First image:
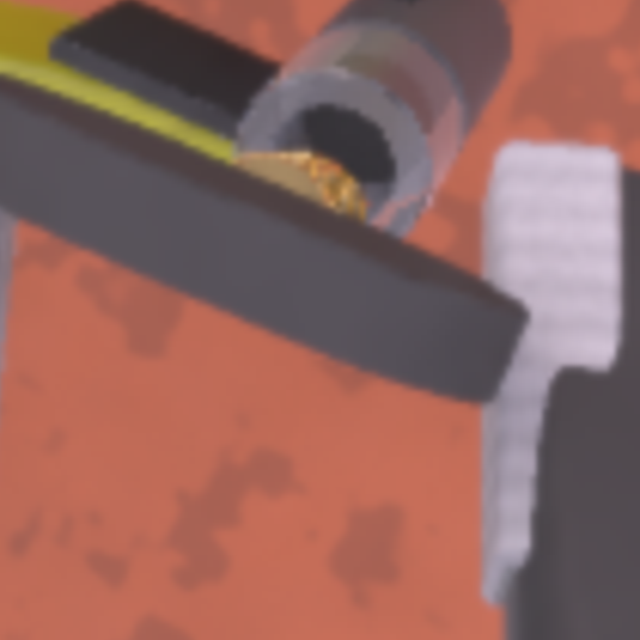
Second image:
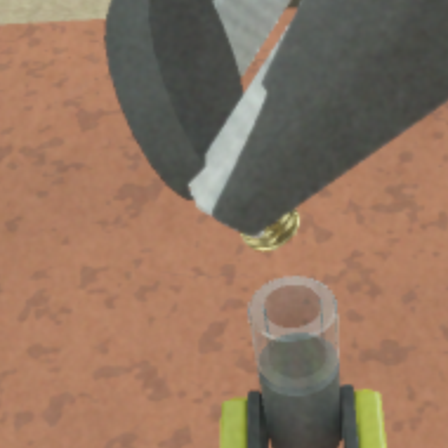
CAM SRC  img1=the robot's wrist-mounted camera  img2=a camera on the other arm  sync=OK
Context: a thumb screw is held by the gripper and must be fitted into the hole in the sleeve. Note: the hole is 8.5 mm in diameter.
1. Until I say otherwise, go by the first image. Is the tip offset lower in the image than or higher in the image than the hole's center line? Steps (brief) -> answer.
Tip at (300, 220), hole at (330, 168)
Gap along the axis ≈ 13.7 mm
Pushed straight in, it lands at (350, 152)
Its miss has a component of 17.2 px up in the image
Scale that way ≈ 15.02 px/mm
Offset = 17.2 / 15.02 = 1.1 mm
=> higher
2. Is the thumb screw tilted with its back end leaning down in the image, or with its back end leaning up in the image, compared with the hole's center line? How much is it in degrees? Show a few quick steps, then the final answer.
Tip at (300, 220)
30 mm back along its center line: (211, 236)
If it were straight, that would be at (152, 420)
The difference has a component of 177.7 px up in the image
At about 20.01 px/mm, that's 177.7 / 20.01 = 8.9 mm
Its back end leans asin(8.9 / 30) = 17° that way, so its tip points down in the image
=> up, 17 degrees
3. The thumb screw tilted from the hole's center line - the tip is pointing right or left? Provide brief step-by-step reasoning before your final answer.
Tip at (300, 220)
30 mm back along its center line: (211, 236)
If it were straight, that would be at (152, 420)
The difference has a component of 53.7 px right
At about 20.74 px/mm, that's 53.7 / 20.74 = 2.6 mm
Its back end leans asin(2.6 / 30) = 5° that way, so its tip points left
=> left
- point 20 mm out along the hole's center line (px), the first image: (252, 273)
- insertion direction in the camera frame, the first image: [0.23, -0.33, 0.92]
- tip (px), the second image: (273, 230)
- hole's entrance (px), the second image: (292, 305)
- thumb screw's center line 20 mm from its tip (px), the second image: (203, 106)
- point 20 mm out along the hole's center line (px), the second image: (281, 195)
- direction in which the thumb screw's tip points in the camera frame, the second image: [0.33, 0.59, 0.73]
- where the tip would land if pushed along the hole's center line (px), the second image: (281, 302)
